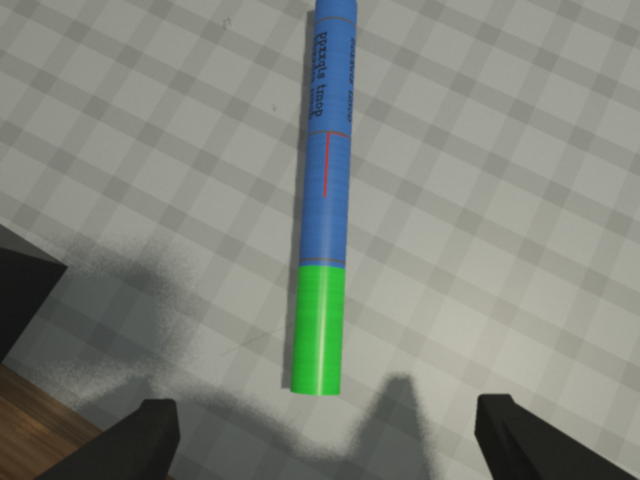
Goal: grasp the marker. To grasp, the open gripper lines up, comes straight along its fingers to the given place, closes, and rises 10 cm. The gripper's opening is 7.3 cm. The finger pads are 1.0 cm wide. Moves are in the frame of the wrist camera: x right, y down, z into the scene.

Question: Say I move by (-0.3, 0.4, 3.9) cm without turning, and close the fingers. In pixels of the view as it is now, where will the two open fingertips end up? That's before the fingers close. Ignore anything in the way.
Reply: (202, 388) and (428, 384)

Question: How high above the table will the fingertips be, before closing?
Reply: 0.8 cm

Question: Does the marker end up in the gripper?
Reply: Yes.

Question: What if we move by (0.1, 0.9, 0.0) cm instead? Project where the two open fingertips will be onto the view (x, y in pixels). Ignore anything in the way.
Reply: (182, 457) and (478, 453)

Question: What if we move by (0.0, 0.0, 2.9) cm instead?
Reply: (205, 385) and (445, 381)

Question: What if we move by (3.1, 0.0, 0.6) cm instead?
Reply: (304, 411) and (586, 406)

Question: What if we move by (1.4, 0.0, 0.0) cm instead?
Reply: (235, 419) and (532, 414)

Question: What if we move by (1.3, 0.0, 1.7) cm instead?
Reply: (243, 398) and (504, 394)
